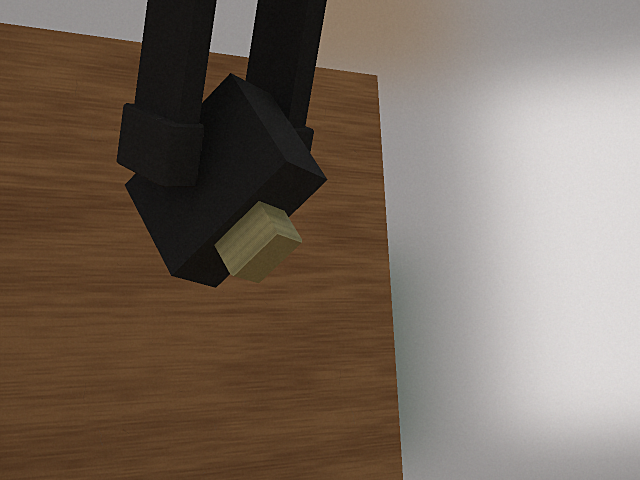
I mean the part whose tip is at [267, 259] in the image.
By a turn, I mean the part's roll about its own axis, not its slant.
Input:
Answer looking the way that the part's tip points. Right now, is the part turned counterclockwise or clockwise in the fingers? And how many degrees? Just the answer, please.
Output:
20° counterclockwise
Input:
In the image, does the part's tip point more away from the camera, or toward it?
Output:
Toward
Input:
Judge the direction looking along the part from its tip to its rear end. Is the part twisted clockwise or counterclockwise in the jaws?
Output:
Clockwise
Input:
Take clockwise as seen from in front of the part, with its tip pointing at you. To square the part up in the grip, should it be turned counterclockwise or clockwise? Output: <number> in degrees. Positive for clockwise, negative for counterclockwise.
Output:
-20
